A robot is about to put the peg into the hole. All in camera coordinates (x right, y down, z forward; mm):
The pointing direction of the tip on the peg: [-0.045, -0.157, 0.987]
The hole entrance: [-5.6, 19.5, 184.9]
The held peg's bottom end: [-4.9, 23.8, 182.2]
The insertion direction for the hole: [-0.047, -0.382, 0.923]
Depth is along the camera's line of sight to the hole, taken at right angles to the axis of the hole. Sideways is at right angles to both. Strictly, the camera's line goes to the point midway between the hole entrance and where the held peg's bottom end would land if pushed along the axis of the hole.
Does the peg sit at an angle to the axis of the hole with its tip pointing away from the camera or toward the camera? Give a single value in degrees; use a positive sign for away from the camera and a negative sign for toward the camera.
13
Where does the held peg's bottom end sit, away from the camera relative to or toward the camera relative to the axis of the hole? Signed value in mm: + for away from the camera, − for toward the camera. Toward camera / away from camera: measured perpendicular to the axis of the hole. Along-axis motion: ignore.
3.0
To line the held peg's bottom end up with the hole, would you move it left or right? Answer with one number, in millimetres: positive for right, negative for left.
-0.4
